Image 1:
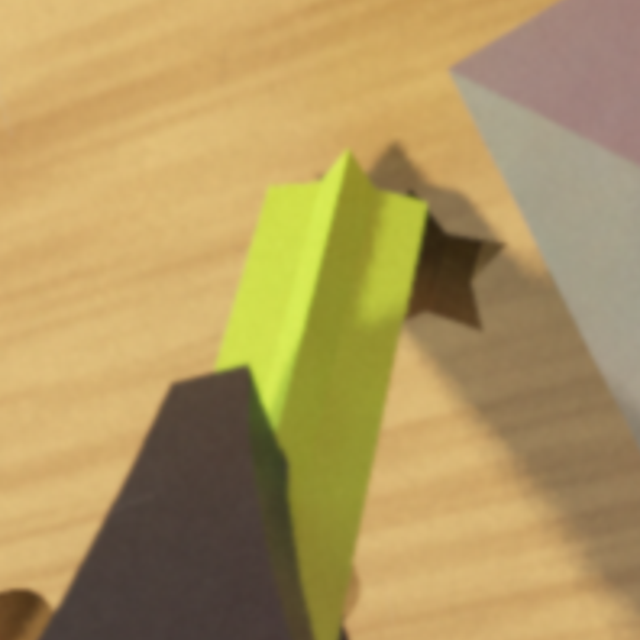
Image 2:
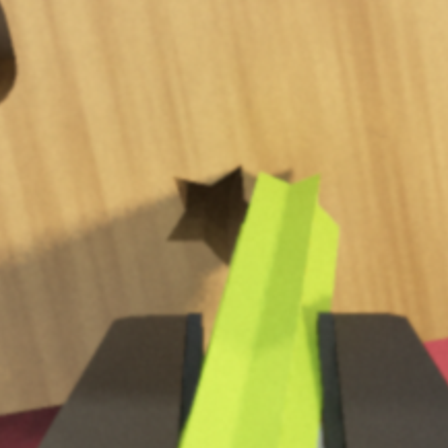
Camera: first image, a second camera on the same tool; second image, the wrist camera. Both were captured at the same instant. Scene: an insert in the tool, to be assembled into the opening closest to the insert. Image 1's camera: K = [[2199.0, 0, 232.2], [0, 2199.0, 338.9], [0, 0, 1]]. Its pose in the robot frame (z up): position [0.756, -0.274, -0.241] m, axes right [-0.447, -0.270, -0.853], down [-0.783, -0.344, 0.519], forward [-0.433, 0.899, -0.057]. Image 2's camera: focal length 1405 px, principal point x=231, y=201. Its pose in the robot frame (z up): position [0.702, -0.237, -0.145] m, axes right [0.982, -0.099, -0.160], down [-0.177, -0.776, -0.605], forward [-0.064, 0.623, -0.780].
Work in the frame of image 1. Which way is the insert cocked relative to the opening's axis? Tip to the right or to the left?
Left
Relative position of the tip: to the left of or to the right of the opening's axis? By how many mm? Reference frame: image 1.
Left, 5.7 mm
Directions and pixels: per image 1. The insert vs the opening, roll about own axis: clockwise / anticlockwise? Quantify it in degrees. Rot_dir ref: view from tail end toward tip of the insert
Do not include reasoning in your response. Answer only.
Clockwise, 10 degrees
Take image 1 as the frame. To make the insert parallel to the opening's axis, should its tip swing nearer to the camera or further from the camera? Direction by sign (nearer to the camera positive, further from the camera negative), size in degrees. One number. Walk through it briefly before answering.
If it were straight, the insert would be seen about 34° from end-on
It's seen about 39° from end-on
Its tail end leans 39 - 34 = 5° further from the camera, so its tip points nearer to the camera
Answer: -5
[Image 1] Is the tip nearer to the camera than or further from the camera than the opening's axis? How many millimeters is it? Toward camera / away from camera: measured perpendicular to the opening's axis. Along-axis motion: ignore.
Nearer, 5.7 mm
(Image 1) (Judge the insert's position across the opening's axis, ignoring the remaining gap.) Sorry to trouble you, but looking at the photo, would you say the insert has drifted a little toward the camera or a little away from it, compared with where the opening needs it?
toward
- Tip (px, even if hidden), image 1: x=348, y=208
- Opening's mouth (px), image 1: x=421, y=269
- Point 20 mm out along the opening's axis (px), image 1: x=365, y=452
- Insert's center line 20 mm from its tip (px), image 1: x=295, y=422
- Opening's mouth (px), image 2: x=216, y=214
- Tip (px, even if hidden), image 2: x=290, y=209
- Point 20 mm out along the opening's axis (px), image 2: x=214, y=286
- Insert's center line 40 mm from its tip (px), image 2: x=255, y=387
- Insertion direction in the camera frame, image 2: [0.00, -0.33, 0.94]
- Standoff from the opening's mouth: 4.3 mm
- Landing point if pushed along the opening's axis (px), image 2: x=289, y=195
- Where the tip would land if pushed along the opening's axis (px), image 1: x=361, y=173
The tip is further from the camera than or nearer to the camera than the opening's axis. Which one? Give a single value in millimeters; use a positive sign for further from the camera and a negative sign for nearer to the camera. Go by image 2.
-1.9
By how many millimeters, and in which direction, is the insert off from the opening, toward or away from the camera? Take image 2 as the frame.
1.9 mm toward the camera
